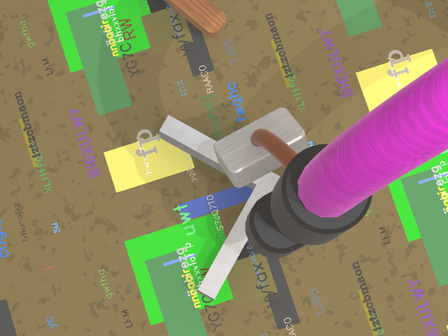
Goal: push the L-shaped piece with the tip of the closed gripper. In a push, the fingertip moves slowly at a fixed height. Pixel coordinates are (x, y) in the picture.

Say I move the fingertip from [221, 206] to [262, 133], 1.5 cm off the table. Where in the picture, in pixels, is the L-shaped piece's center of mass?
[226, 198]

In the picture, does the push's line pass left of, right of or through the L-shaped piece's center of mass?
Through it

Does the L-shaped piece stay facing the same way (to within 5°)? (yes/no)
yes
